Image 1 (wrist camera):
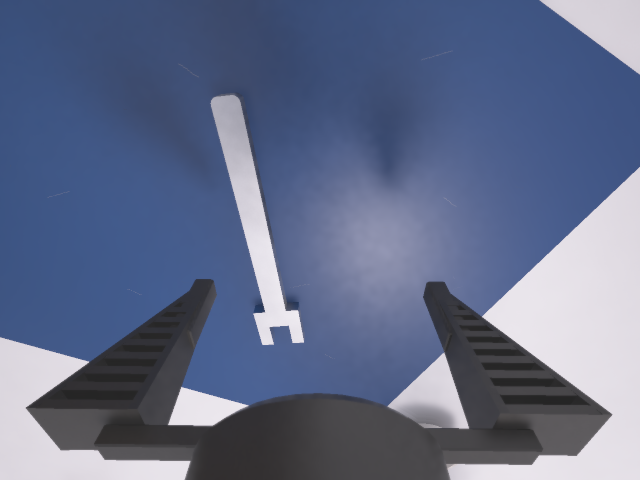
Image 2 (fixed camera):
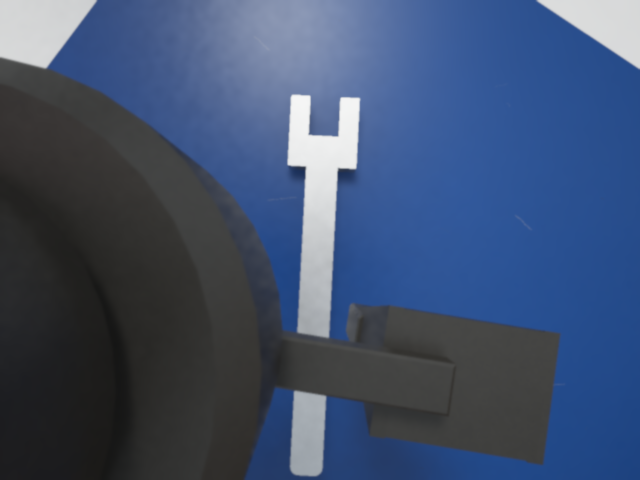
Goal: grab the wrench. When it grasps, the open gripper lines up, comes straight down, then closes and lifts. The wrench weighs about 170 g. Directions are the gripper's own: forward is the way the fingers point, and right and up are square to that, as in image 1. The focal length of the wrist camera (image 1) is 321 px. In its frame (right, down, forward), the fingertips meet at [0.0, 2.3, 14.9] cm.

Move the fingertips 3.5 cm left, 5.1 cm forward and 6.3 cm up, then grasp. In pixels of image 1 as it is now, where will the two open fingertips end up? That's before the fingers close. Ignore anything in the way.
[154, 121] and [349, 123]

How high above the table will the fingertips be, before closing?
0.2 cm

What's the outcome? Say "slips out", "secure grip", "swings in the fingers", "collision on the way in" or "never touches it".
secure grip
